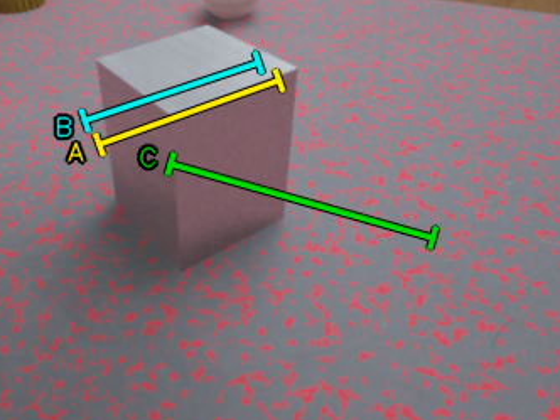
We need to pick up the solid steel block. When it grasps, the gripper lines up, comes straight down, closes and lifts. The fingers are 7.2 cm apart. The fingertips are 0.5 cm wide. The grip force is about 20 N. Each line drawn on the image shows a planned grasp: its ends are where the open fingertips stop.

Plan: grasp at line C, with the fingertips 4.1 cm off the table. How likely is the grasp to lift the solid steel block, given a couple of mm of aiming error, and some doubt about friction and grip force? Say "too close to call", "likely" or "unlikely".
unlikely
